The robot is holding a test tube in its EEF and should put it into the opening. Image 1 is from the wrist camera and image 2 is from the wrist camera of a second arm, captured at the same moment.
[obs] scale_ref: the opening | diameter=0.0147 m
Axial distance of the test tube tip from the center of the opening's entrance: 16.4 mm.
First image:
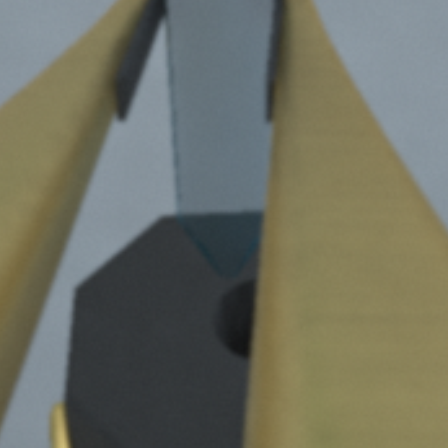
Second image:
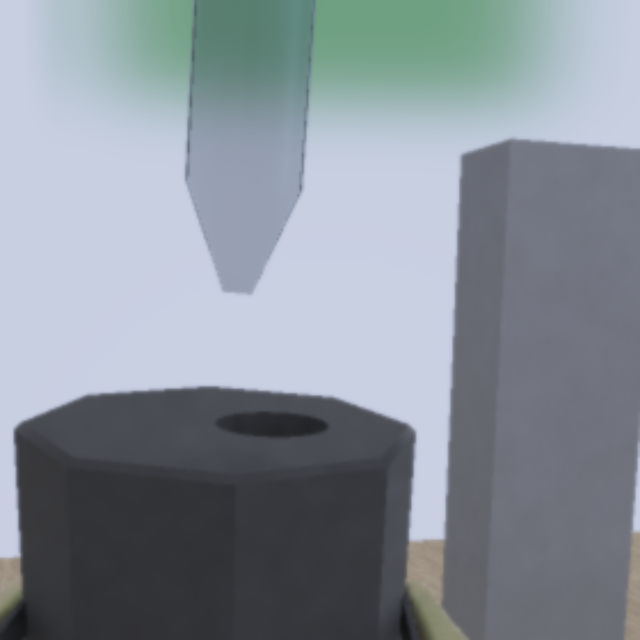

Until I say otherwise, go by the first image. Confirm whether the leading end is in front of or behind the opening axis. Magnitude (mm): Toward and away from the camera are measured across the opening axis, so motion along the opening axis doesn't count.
1.6 mm in front
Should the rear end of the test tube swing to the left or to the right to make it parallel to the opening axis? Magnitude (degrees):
1 degree left
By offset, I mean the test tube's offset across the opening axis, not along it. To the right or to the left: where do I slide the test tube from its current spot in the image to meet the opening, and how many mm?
To the right, 4.4 mm
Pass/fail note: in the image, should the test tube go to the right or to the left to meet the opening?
To the right
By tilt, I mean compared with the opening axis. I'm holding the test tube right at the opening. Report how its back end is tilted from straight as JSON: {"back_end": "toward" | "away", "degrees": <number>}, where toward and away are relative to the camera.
{"back_end": "away", "degrees": 7}
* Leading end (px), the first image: (228, 269)
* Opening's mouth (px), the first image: (259, 318)
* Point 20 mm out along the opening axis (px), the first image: (257, 244)
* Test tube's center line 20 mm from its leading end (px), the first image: (225, 172)
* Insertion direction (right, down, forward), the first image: [-0.01, 0.74, 0.67]
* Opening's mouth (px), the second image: (272, 424)
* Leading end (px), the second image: (237, 293)
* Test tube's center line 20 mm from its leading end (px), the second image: (247, 121)
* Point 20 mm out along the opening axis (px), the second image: (276, 264)
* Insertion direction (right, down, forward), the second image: [-0.04, 0.94, 0.33]
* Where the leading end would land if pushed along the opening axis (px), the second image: (235, 423)
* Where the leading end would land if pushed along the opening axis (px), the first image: (231, 329)
